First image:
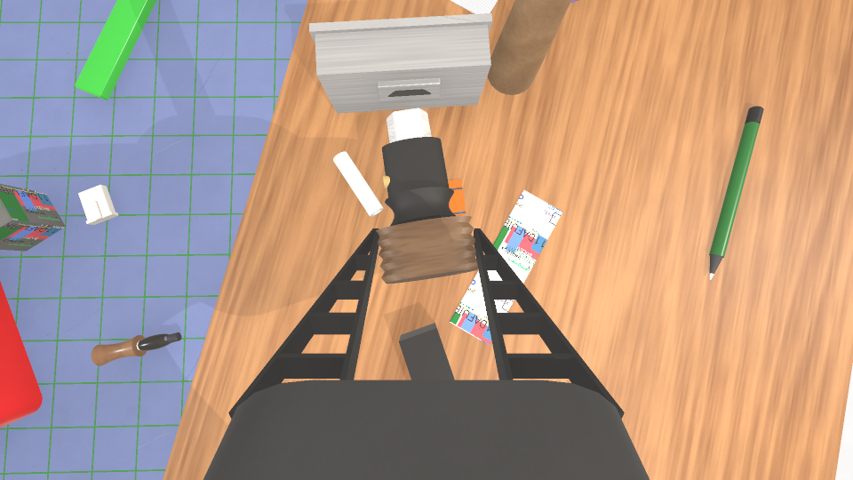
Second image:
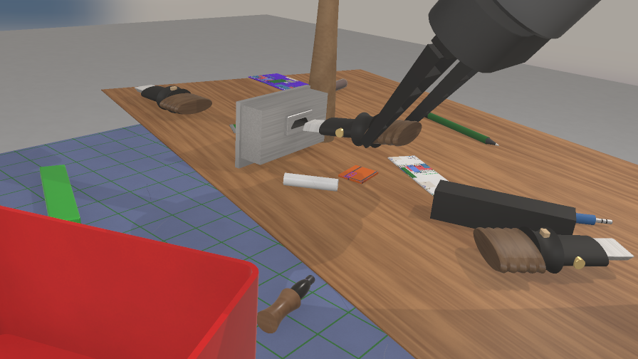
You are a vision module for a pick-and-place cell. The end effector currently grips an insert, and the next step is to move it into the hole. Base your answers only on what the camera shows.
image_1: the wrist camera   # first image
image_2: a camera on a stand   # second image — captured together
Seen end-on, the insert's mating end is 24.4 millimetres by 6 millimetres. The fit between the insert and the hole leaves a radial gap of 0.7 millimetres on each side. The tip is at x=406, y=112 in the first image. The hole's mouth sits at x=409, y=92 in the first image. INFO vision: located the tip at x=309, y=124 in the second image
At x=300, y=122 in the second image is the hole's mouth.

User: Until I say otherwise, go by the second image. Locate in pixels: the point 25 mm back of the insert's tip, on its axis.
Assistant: x=333, y=126

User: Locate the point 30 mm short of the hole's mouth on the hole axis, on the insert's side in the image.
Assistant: x=326, y=130

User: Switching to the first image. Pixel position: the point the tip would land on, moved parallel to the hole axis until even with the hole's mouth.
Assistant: x=405, y=91

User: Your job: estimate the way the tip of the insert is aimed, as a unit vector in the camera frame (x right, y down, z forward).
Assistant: [-0.15, -0.96, 0.23]

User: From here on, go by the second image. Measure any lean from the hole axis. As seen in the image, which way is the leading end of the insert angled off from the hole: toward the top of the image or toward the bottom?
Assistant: bottom

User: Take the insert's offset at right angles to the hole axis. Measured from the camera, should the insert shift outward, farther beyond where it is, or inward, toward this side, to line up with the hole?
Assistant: Outward

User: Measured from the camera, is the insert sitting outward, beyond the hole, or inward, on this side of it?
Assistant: Inward

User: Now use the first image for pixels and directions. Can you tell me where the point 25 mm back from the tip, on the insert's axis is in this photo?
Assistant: x=412, y=151

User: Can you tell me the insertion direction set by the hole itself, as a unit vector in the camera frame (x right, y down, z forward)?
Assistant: [-0.07, -0.99, 0.08]

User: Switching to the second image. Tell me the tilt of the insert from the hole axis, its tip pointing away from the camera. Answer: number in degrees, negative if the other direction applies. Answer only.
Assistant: -1.0

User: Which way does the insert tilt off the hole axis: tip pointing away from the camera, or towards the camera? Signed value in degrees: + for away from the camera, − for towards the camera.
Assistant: -1.0

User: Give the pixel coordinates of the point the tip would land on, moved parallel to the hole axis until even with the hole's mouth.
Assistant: x=298, y=121

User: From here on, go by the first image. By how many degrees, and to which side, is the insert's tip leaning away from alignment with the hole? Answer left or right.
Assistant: 4.4 degrees, left

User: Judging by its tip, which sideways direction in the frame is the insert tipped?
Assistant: Left

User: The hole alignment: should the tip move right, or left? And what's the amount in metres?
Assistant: 0.0026 m right

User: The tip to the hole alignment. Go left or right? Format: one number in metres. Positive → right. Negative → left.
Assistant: 0.0026
